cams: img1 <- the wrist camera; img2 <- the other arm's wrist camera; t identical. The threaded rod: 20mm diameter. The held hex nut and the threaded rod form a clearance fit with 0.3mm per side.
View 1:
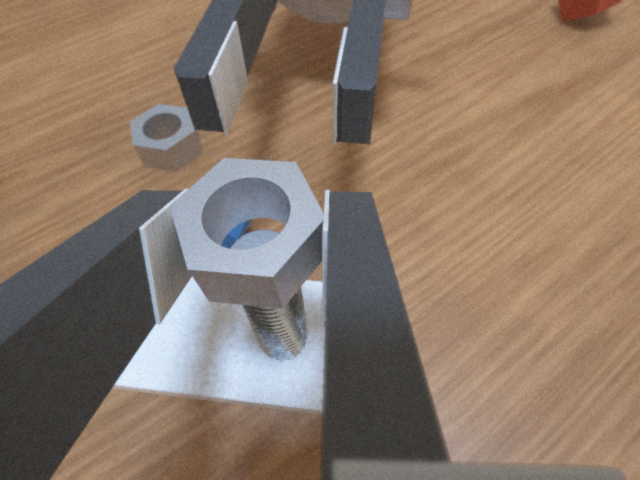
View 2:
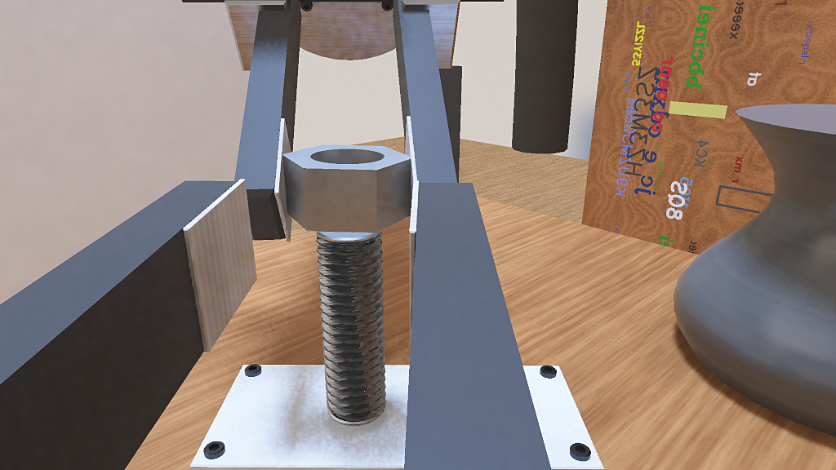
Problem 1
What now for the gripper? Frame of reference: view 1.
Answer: It's lined up and straight, so guide it straight on.
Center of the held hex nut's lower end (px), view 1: [258, 249]
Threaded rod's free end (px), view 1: [261, 257]
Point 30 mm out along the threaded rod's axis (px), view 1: [241, 187]
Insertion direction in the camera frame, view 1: [0.02, 0.54, 0.84]
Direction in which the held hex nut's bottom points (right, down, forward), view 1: [0.05, 0.54, 0.84]
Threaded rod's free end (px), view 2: [348, 227]
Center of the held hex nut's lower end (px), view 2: [348, 213]
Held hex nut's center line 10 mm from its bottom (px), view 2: [348, 180]
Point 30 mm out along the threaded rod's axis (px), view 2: [344, 124]
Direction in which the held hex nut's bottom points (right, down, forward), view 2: [-0.02, 0.94, 0.35]
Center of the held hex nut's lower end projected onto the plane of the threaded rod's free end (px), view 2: [349, 227]
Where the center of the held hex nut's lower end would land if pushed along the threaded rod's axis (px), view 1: [260, 257]
